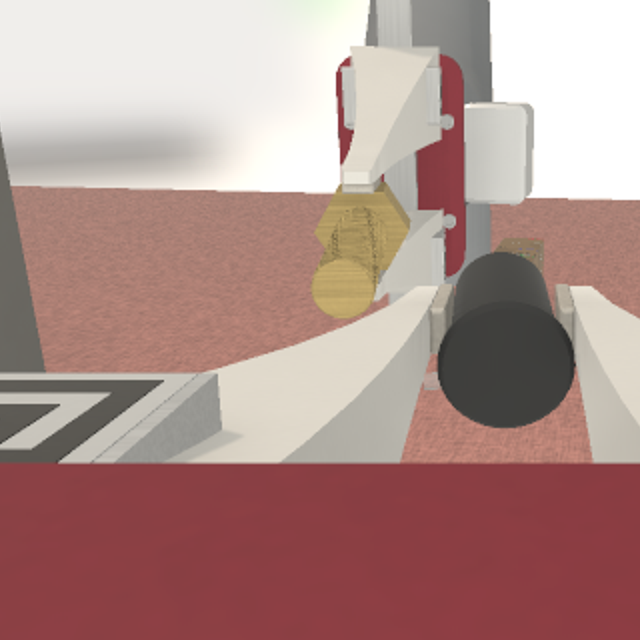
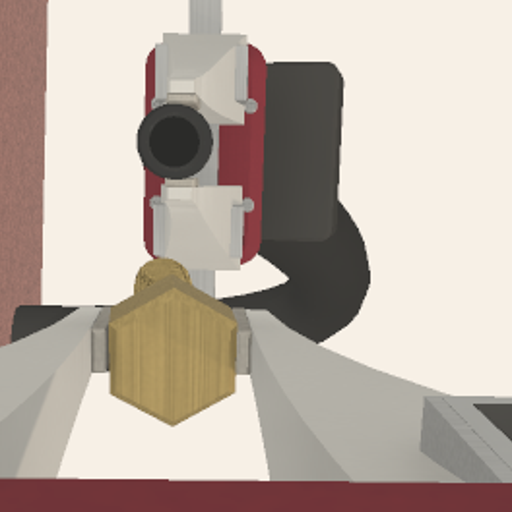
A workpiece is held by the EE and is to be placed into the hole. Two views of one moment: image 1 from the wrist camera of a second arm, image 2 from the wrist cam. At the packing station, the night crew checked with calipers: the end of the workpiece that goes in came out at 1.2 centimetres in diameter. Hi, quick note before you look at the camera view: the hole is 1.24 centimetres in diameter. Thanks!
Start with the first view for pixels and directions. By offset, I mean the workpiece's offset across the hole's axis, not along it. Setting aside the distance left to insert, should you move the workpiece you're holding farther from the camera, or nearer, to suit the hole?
Nearer

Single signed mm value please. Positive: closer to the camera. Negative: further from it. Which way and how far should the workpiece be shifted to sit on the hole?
9.5

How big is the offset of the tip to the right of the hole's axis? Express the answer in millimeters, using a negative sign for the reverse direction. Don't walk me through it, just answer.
-27.4

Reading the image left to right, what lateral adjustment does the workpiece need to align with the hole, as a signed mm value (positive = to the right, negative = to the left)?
+27.4 mm

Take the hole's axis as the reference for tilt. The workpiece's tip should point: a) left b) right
a

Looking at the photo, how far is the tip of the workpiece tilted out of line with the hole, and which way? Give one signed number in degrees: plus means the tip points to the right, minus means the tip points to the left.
3°

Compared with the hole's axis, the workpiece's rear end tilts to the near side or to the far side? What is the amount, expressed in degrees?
1° to the near side

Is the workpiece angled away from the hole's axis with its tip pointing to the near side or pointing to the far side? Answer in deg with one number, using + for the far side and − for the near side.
1
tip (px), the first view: [342, 290]
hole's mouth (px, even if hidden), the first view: [501, 295]
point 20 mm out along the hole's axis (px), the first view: [498, 262]
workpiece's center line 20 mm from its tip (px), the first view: [353, 256]
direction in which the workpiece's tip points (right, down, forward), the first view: [0.09, 0.34, -0.94]
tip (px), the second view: [162, 284]
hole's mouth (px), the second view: [176, 142]
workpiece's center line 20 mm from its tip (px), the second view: [166, 310]
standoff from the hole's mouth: 11.5 mm
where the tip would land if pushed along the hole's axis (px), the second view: [162, 275]
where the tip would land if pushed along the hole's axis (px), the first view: [331, 312]

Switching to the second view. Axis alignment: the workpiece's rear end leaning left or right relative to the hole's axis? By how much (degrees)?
2° right

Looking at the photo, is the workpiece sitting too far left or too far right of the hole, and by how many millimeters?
Too far left, 3.2 mm
